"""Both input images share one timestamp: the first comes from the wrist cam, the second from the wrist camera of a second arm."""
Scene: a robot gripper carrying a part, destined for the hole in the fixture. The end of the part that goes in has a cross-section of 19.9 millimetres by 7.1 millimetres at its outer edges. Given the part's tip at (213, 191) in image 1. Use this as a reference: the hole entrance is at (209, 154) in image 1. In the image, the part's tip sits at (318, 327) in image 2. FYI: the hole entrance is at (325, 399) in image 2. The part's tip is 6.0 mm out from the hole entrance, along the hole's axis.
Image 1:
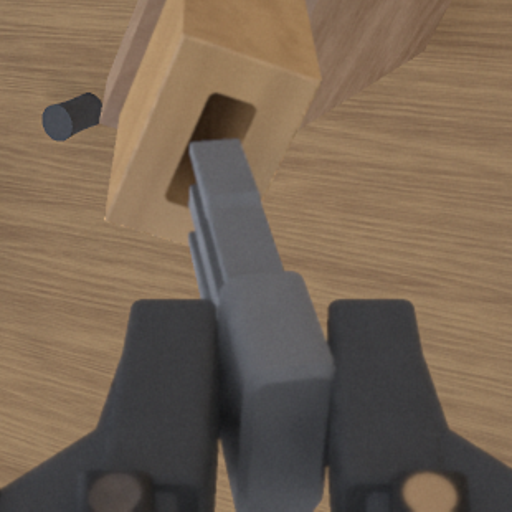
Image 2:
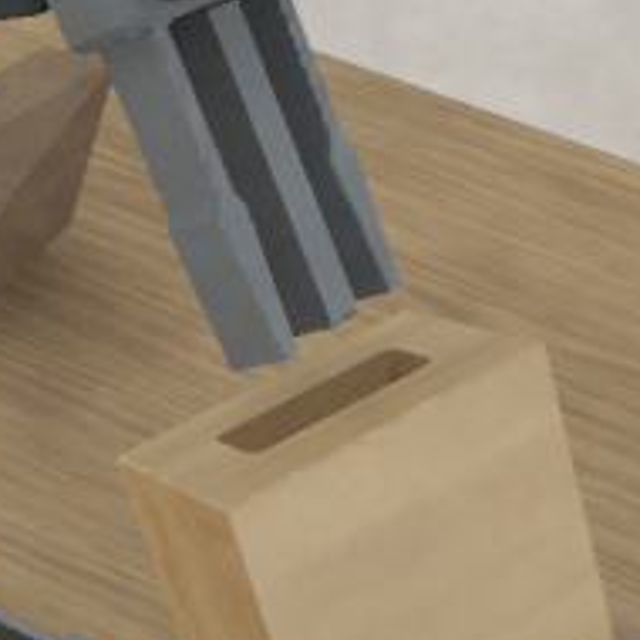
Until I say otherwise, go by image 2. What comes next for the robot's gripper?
Swing the part's back end 5.2 degrees right and 8.7 degrees toward the camera, pivoting on its tip. Roll it 19.8 degrees clockwise, as seen from its back end. Shift the part 1.3 mm left and 2.2 mm toward the camera. Then push it straight in.
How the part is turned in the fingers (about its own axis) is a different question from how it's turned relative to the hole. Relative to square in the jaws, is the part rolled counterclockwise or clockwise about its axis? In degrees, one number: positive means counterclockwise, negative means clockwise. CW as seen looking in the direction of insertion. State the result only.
-3.4
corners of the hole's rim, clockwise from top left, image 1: (210, 90), (259, 106), (208, 214), (162, 200)
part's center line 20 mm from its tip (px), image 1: (240, 286)
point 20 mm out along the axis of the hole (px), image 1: (210, 237)
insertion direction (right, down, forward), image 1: [-0.06, -0.44, 0.90]
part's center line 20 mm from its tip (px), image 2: (235, 119)
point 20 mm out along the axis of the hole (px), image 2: (263, 192)
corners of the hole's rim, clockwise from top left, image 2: (212, 438), (389, 347), (436, 359), (254, 456)
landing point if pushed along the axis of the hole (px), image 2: (336, 386)
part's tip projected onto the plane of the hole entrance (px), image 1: (213, 168)
